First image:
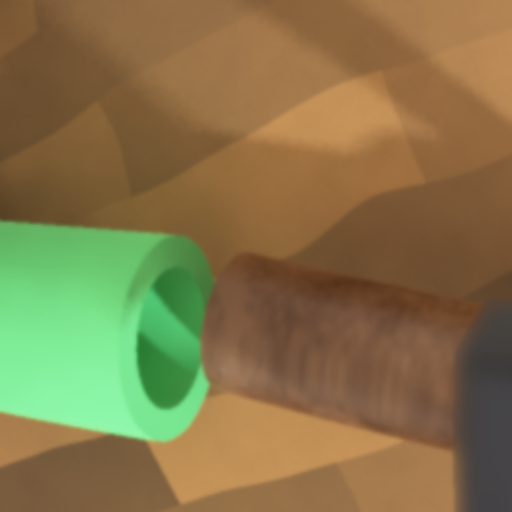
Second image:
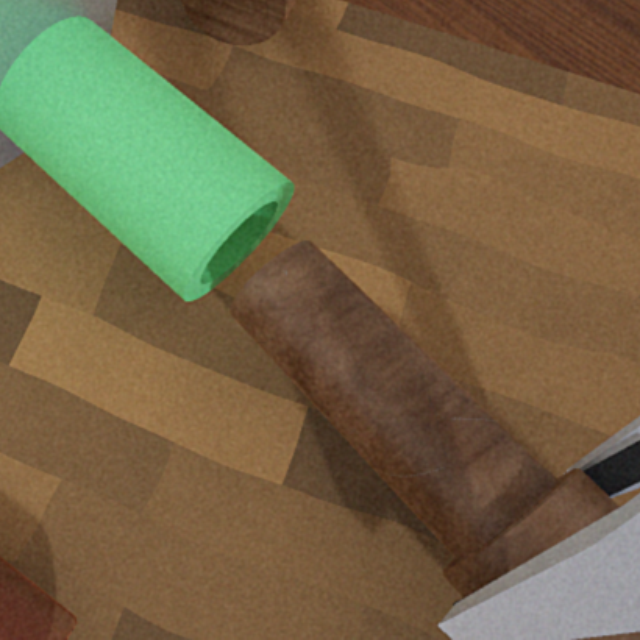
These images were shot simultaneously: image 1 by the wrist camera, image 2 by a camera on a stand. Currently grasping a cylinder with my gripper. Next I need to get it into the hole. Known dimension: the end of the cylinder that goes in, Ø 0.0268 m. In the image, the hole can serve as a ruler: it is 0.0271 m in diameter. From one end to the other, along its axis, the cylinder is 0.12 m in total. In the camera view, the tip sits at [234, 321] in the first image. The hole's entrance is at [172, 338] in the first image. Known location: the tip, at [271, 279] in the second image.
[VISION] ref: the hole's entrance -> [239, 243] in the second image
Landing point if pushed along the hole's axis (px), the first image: [186, 316]
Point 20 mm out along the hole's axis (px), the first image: [266, 349]
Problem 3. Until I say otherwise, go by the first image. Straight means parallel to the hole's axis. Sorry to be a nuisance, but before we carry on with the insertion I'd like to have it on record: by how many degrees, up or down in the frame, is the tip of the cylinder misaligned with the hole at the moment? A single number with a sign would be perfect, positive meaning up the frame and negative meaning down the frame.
+7.4°
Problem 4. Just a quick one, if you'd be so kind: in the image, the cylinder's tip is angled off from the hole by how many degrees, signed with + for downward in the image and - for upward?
-7.4°
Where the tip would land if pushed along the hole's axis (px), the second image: [239, 251]
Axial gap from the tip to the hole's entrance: 11 mm
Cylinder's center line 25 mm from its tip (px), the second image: [344, 353]
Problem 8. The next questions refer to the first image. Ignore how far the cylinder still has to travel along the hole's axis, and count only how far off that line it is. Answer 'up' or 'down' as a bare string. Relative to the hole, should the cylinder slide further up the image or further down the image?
down
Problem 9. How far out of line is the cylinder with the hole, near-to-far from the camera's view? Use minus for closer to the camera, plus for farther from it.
+5 mm
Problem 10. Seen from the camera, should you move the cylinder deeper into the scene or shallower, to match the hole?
Shallower
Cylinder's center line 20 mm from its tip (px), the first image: [329, 345]
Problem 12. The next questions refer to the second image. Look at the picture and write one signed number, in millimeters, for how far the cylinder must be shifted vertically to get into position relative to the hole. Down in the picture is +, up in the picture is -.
-1 mm
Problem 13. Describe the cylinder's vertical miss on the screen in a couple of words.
Too far down
